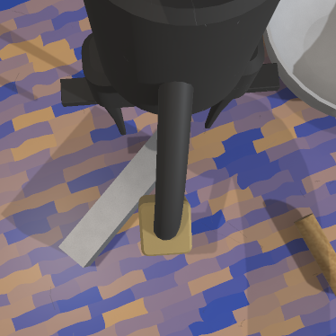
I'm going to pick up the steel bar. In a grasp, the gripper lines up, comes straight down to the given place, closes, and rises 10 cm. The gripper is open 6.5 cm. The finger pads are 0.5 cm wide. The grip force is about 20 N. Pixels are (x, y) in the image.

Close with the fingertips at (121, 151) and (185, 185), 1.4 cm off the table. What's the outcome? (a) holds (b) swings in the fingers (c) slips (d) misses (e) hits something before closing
b
